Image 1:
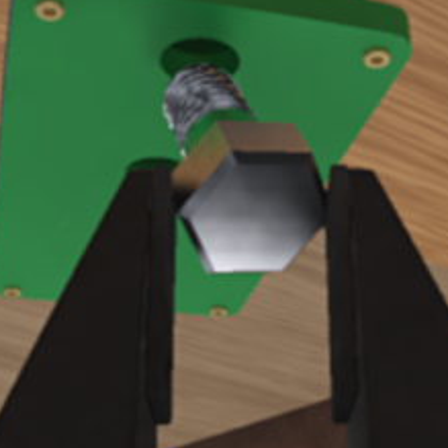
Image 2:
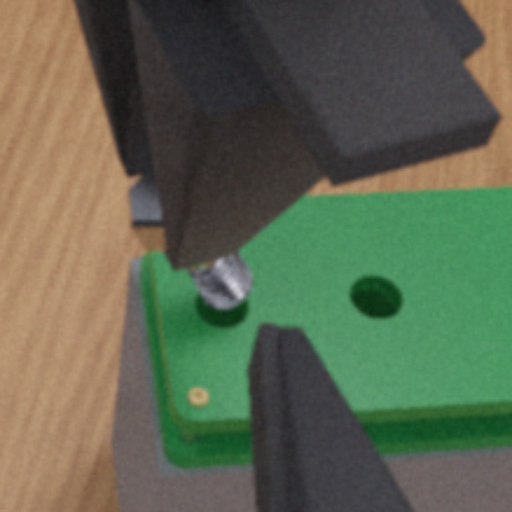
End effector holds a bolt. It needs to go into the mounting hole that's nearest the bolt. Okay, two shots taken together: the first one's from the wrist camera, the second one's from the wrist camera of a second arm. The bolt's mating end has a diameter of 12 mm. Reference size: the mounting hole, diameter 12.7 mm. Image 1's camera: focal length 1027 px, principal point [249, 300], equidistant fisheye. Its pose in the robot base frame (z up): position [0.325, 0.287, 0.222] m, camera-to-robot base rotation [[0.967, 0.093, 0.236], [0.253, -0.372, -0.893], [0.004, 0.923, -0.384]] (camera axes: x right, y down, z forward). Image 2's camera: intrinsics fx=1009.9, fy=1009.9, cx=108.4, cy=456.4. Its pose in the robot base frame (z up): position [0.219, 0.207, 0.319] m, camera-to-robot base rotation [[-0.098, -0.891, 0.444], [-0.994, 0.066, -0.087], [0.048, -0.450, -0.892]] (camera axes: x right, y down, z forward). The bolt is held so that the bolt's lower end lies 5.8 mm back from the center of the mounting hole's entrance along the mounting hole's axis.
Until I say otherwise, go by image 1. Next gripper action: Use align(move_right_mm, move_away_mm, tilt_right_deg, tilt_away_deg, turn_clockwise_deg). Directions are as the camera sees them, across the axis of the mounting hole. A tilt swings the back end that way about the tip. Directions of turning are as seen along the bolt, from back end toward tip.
align(-0.1, -1.0, -14, 28, 0)

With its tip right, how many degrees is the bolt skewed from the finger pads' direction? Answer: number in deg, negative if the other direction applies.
-15

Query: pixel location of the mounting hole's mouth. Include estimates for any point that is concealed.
[199, 61]

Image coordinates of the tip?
[199, 96]

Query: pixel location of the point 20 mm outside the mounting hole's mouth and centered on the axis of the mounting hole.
[197, 172]

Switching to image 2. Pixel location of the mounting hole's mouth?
[222, 305]

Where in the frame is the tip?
[230, 289]

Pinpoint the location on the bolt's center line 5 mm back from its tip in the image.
[221, 275]

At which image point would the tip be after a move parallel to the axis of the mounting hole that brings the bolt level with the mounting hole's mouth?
[226, 304]

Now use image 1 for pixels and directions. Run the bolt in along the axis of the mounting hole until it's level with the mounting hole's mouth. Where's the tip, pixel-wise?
[200, 65]

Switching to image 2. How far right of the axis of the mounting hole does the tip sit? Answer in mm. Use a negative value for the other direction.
+0.8

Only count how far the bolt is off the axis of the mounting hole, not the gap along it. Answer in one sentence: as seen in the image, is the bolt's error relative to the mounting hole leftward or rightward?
Its error is rightward.
